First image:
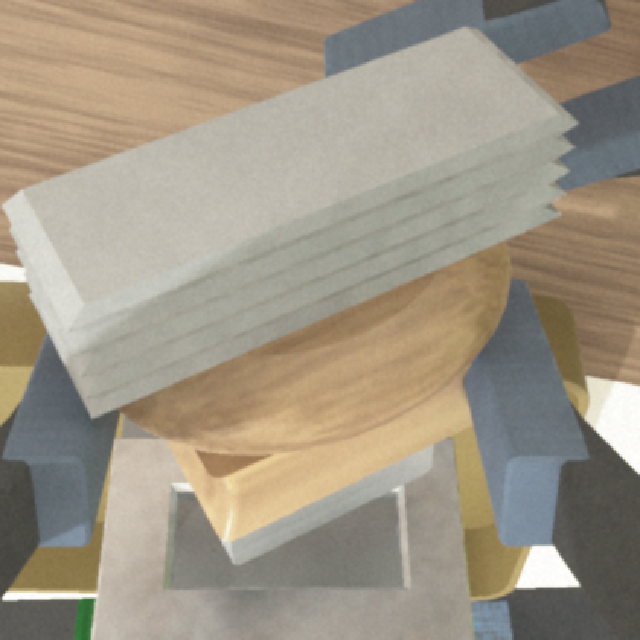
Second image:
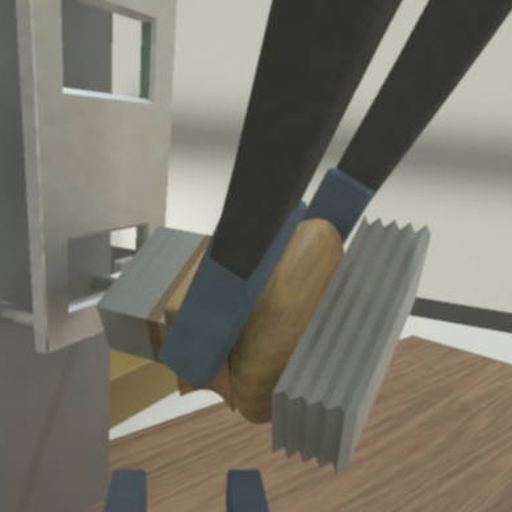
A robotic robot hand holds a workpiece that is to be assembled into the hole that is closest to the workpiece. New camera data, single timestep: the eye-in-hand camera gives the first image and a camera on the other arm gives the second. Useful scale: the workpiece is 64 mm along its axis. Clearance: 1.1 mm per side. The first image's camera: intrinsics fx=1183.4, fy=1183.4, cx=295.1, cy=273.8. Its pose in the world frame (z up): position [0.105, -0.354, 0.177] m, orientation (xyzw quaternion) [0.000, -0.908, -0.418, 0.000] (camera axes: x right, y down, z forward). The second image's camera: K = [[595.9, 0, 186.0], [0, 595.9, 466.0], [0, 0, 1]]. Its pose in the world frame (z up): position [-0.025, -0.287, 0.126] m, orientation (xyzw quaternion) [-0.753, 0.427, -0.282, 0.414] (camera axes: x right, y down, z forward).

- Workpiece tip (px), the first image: (313, 484)
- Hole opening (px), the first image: (287, 534)
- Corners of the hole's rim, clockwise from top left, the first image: (176, 488), (398, 488), (404, 583), (169, 583)
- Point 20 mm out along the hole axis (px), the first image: (286, 462)
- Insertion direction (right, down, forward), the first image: [0.00, 0.65, 0.76]
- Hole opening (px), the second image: (111, 264)
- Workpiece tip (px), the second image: (132, 285)
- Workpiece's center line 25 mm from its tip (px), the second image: (224, 307)
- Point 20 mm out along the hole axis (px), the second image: (179, 278)
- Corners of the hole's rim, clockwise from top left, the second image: (69, 240), (147, 226), (145, 284), (71, 307)
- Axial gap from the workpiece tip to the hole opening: 8.9 mm
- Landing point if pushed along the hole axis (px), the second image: (103, 279)
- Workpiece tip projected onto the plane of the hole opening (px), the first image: (312, 515)

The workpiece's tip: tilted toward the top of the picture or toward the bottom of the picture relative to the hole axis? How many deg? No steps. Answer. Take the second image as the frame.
1 degree up

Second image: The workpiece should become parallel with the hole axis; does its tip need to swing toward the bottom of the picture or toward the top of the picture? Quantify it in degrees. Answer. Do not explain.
1 degree down

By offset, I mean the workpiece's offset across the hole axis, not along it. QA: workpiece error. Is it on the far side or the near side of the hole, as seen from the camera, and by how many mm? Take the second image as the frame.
Near side, 2.8 mm

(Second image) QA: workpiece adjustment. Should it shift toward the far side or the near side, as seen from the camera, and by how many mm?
Far side, 2.8 mm

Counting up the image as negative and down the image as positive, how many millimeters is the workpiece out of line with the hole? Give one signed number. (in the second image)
+4.1 mm

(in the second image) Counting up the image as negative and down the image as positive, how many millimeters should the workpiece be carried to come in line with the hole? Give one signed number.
-4.1 mm

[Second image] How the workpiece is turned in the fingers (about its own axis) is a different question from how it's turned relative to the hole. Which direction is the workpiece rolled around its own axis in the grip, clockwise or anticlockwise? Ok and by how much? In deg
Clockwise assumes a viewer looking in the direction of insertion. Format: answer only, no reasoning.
28 degrees anticlockwise

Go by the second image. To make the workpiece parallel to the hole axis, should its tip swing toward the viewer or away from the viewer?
Away

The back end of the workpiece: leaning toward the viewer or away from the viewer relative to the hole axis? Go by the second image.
Away

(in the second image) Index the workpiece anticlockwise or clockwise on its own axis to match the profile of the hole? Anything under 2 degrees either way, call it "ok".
Clockwise

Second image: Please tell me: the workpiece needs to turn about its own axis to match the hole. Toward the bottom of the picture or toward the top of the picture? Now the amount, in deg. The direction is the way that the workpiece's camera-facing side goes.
28 degrees up

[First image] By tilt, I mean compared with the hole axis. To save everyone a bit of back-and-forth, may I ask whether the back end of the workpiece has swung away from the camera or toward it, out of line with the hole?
Away

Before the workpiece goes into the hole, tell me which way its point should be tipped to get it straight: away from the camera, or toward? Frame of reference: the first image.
Away
